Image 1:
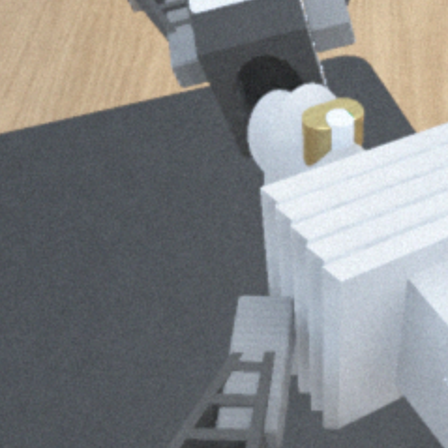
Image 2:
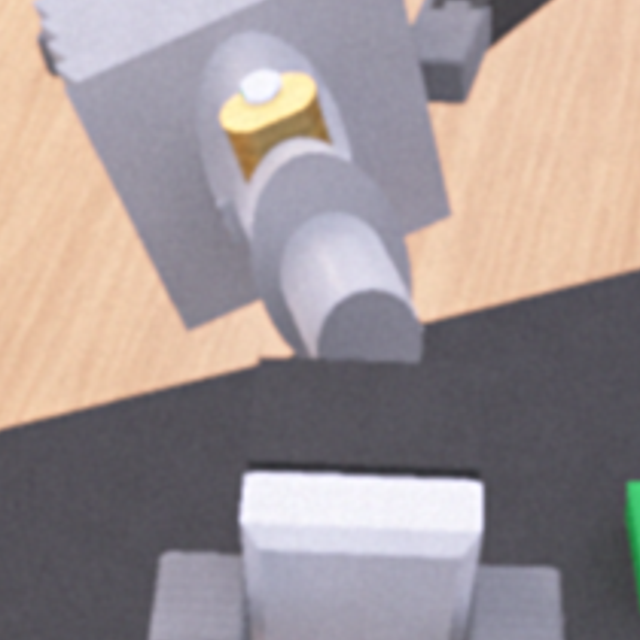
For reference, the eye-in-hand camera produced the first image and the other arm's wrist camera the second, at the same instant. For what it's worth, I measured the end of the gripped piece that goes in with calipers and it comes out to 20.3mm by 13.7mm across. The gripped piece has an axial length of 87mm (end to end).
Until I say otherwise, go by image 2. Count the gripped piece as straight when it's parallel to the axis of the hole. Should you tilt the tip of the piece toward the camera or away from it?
away
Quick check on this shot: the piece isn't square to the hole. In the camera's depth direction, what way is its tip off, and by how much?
Toward the camera, 2°
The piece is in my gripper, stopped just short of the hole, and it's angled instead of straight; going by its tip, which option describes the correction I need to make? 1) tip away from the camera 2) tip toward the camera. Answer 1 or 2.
1
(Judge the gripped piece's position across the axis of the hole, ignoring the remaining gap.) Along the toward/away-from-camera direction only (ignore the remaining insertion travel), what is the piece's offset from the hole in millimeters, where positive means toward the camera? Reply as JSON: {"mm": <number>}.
{"mm": 2.9}
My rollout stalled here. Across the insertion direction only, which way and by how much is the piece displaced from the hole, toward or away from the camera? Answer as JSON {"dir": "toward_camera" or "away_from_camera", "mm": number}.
{"dir": "toward_camera", "mm": 2.9}
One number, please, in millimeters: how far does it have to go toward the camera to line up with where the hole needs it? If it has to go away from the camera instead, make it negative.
-2.9 mm
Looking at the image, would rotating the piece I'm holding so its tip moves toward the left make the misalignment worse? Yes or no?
No
